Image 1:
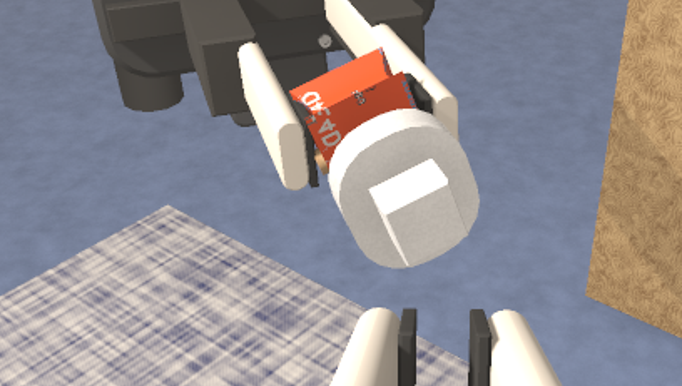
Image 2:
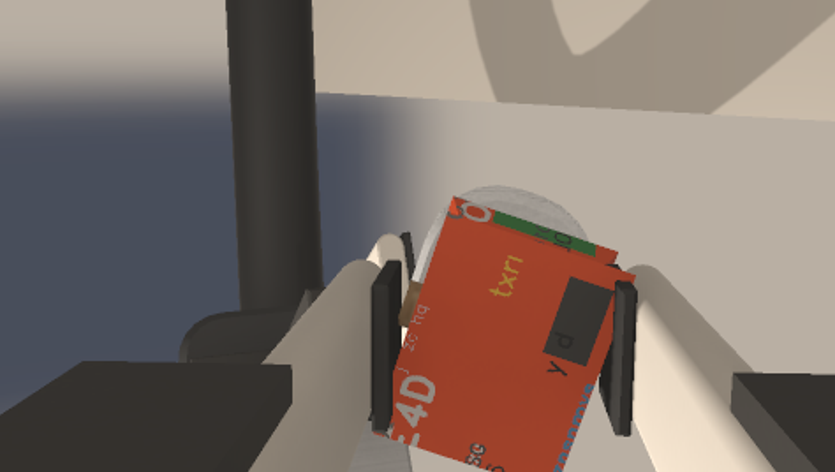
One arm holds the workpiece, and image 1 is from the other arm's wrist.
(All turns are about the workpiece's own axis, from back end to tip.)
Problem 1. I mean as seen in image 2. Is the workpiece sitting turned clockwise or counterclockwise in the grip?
Clockwise
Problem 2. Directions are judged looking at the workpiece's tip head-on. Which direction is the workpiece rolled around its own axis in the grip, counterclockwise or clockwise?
Counterclockwise
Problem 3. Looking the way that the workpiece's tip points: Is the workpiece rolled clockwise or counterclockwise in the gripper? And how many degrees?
18 deg clockwise
